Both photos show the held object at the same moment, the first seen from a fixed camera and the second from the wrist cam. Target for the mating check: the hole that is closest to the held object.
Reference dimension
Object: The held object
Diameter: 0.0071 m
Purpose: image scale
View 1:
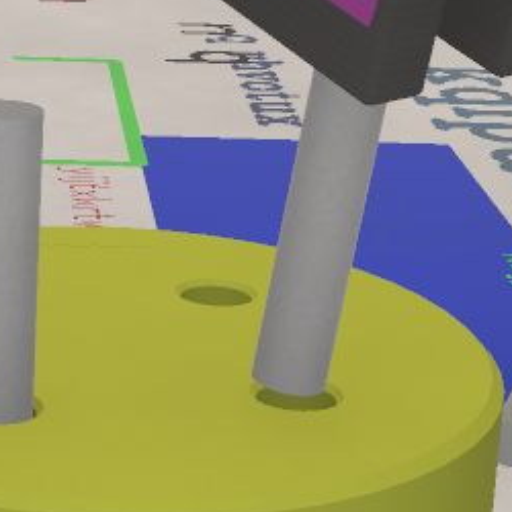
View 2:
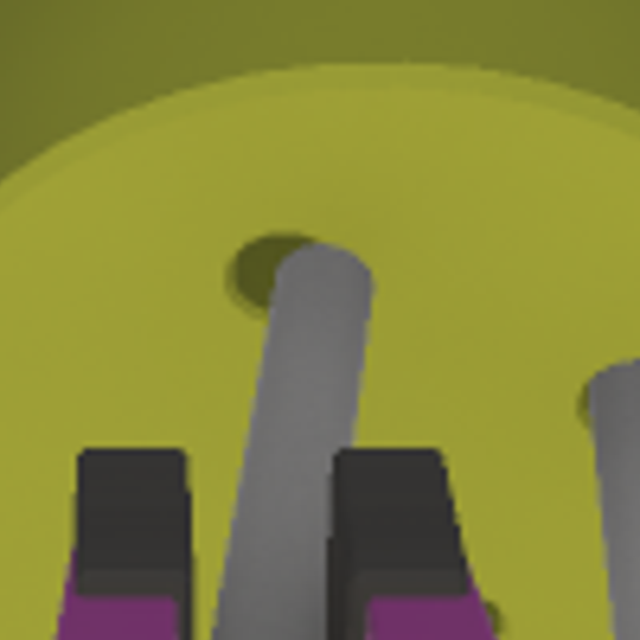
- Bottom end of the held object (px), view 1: (288, 380)
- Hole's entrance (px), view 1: (296, 392)
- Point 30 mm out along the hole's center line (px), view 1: (318, 90)
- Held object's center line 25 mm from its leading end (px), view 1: (341, 129)
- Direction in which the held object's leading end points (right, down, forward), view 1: [-0.17, 0.94, 0.28]
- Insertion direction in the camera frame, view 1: [-0.04, 0.96, 0.27]
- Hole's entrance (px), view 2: (285, 279)
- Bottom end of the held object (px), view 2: (324, 284)
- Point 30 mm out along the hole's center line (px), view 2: (279, 584)
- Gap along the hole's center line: 2.5 mm
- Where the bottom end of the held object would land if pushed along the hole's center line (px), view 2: (324, 261)
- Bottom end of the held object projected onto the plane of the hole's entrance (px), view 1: (286, 404)
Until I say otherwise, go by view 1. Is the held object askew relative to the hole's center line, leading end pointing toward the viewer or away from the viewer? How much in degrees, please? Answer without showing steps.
0°
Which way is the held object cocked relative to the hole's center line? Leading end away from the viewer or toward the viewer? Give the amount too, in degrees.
0°
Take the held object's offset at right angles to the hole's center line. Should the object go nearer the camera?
No
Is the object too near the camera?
Yes
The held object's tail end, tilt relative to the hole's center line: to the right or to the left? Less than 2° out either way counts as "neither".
Right
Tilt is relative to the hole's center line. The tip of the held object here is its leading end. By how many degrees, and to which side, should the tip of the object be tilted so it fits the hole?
7° to the right
